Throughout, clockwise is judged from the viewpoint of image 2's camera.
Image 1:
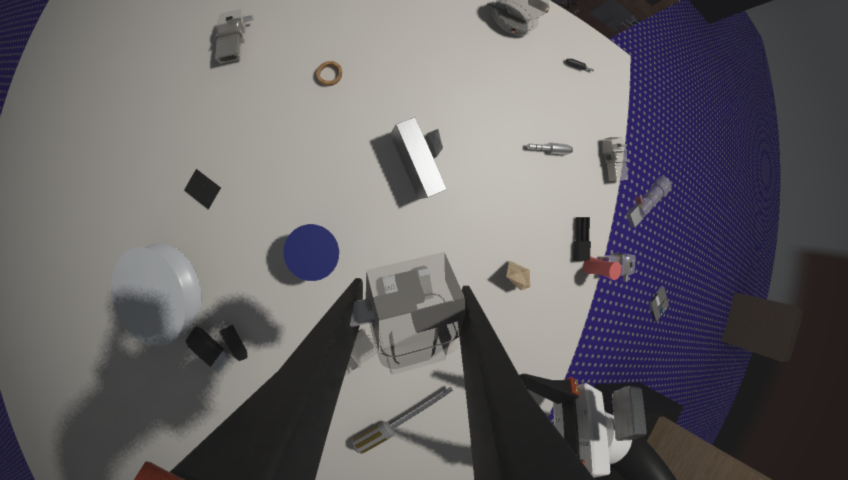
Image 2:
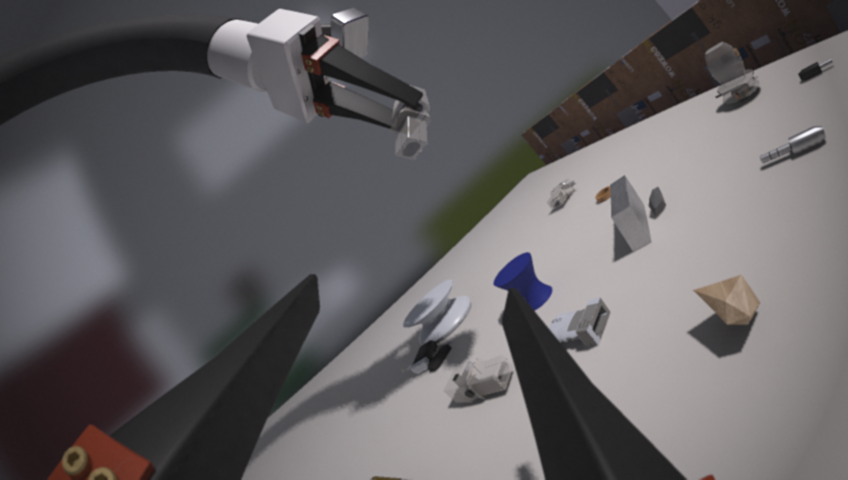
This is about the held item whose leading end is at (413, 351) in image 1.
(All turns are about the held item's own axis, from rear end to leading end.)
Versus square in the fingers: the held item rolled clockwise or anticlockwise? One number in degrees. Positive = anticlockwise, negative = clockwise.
-20
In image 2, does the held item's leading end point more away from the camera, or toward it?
toward
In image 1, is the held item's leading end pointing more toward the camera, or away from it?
away
